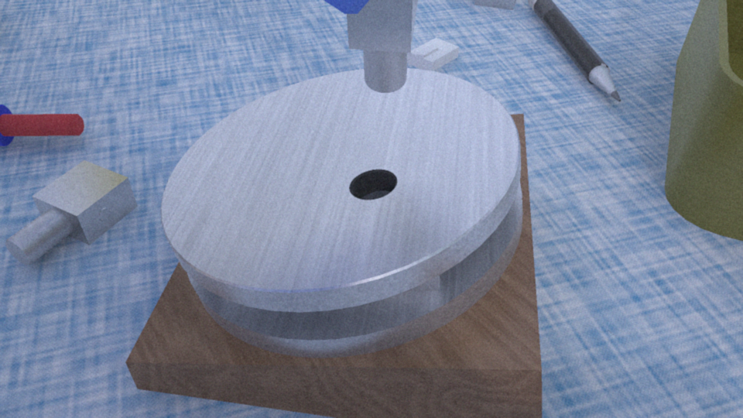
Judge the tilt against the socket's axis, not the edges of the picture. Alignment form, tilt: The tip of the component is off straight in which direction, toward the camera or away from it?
The tip is off straight by 14° away from the camera.
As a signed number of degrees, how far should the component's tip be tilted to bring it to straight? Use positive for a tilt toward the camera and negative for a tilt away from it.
+14°
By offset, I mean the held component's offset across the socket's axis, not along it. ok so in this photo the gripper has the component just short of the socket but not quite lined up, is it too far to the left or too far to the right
too far to the right
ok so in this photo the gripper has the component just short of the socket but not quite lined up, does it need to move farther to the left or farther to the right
farther to the left
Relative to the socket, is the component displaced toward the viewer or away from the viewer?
Away from the viewer
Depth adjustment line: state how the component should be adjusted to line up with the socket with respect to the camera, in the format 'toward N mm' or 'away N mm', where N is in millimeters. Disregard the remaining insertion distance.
toward 11.5 mm
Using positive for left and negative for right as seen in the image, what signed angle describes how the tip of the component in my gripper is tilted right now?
8°
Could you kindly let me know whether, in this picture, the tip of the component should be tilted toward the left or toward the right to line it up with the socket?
The tip should be tilted toward the right.
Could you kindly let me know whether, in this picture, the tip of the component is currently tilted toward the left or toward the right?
The tip is tilted toward the left.
